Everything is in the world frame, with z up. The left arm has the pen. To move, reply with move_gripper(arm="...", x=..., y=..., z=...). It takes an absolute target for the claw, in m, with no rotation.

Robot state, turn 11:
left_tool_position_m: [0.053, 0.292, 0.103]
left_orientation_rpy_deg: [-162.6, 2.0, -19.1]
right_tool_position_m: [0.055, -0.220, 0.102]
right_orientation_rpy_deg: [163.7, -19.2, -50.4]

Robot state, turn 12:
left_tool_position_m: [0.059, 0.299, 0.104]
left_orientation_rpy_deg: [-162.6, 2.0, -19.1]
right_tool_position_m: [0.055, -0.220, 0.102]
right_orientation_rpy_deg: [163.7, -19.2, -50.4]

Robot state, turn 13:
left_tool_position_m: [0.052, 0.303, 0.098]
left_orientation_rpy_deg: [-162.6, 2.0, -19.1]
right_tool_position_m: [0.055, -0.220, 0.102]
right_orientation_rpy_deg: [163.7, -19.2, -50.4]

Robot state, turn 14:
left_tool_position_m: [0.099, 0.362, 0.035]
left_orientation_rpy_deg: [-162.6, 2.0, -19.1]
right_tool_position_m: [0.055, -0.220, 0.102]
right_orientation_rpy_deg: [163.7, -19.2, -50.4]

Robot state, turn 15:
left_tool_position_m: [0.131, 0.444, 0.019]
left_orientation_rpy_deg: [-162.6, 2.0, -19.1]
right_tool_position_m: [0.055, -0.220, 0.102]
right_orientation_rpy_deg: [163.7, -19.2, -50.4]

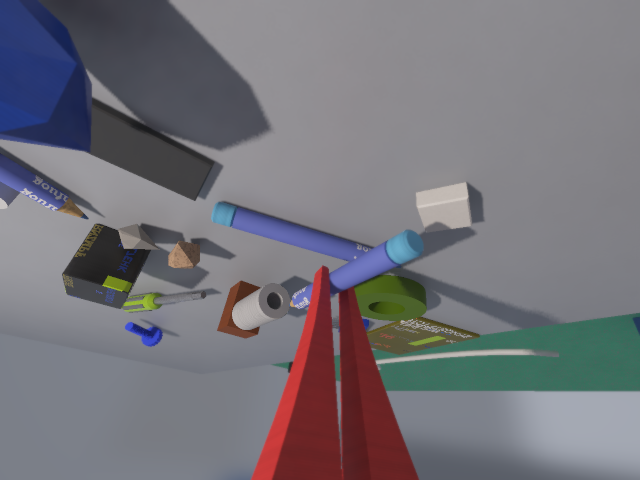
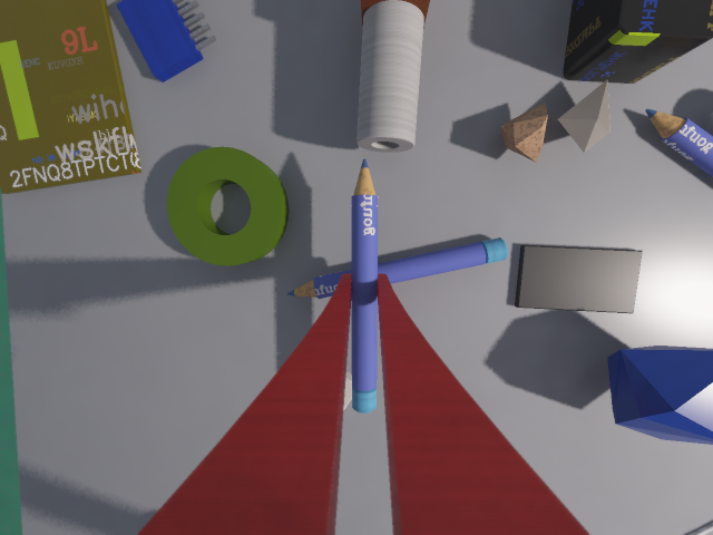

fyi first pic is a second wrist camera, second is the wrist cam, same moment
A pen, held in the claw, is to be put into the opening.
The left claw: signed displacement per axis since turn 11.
[0.078, 0.152, -0.084]
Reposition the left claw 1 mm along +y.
move_gripper(arm="left", x=0.131, y=0.445, z=0.019)
